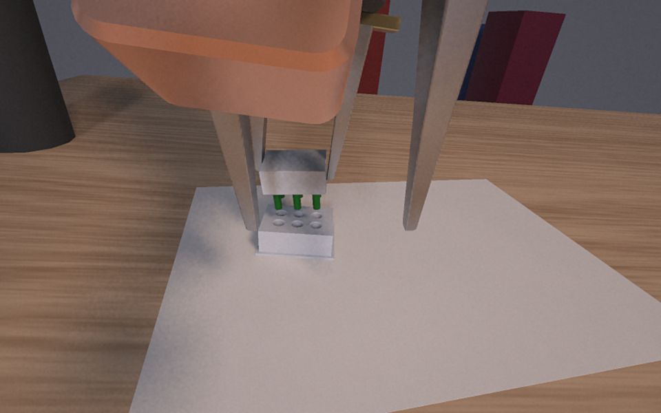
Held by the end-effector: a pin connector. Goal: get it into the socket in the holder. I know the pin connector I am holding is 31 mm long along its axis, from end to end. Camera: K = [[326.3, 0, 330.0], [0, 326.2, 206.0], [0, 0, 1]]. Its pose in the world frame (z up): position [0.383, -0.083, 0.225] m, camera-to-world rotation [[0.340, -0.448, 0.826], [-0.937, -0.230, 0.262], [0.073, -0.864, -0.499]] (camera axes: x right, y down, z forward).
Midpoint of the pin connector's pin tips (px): [298, 201]
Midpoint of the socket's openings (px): [298, 218]
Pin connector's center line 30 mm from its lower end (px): [294, 161]
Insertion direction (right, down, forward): [-0.07, 0.86, 0.50]
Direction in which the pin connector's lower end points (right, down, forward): [0.02, 0.78, 0.62]
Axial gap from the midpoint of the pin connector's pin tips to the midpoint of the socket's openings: 13 mm
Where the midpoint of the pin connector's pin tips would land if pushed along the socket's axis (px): [298, 218]
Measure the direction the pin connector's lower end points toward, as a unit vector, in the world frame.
[0.17, -0.04, -0.99]
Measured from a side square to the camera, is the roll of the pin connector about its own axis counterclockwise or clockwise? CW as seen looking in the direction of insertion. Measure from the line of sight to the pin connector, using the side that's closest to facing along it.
Clockwise
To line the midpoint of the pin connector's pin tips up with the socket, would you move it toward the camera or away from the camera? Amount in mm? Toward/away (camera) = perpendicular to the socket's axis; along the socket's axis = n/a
0 mm
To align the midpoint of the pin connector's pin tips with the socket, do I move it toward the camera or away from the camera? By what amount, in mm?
0 mm
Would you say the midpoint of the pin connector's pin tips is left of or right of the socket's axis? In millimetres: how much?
0 mm
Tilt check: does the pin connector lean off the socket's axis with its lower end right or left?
Right
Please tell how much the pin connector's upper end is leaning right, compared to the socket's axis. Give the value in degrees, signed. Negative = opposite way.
-5.8
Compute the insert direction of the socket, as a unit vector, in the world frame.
[0.00, 0.00, -1.00]
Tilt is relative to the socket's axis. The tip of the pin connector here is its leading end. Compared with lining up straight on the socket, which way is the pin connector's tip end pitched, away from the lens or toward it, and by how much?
Away from the lens, 8.1°
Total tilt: 9.9°
